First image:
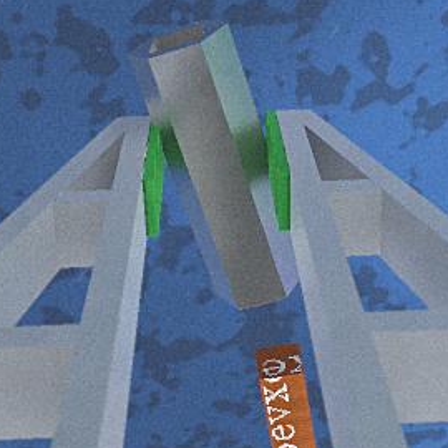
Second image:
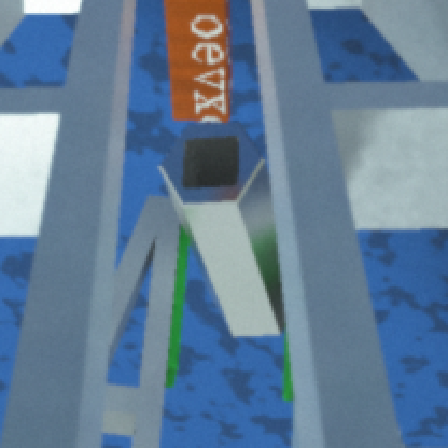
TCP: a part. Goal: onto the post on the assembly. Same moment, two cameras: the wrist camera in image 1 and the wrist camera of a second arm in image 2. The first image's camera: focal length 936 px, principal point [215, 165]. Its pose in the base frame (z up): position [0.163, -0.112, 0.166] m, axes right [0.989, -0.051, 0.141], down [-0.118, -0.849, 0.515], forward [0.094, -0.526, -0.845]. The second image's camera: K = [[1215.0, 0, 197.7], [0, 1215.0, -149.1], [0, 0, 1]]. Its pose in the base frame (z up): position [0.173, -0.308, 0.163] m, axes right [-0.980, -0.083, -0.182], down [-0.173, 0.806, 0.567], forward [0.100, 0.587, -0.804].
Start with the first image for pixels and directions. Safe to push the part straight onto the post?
No. Tilt the part's back end 7.7° right and 8.6° to the near side, pivoting on its leading end. Move the part 1.5 mm to the near side. Then push it straight on.
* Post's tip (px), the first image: [278, 360]
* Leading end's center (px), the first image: [262, 283]
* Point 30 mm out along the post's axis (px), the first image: [246, 183]
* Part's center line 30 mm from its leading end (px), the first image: [192, 82]
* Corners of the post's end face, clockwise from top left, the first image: [255, 349], [298, 342], [303, 372], [258, 379]
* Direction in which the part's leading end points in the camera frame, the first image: [0.31, 0.88, 0.36]
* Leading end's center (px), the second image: [210, 161]
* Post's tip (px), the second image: [203, 99]
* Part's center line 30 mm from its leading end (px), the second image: [250, 276]
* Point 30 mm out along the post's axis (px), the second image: [211, 258]
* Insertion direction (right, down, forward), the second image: [-0.04, -0.80, -0.60]
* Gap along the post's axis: 12.8 mm
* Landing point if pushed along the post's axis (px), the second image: [207, 89]
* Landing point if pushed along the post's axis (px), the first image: [275, 354]
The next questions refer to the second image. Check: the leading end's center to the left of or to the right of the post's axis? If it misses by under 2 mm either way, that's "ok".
ok
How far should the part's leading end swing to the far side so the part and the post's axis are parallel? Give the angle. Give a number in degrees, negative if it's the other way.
7.4
